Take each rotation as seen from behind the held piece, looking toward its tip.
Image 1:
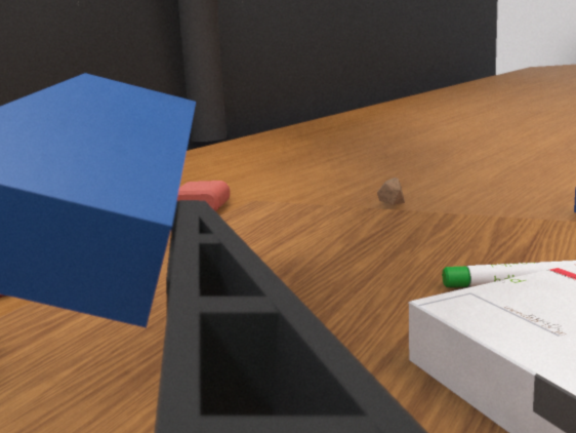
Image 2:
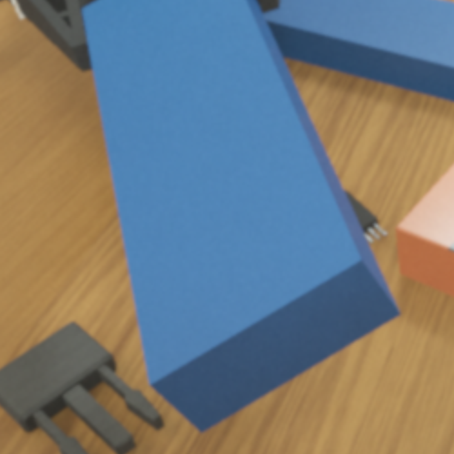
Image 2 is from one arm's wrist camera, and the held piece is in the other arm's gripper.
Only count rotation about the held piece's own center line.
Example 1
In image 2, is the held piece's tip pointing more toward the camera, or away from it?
toward
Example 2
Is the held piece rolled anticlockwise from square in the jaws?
no
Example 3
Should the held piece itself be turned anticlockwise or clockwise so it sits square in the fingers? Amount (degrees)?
14.1 deg anticlockwise
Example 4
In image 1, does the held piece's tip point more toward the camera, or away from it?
away
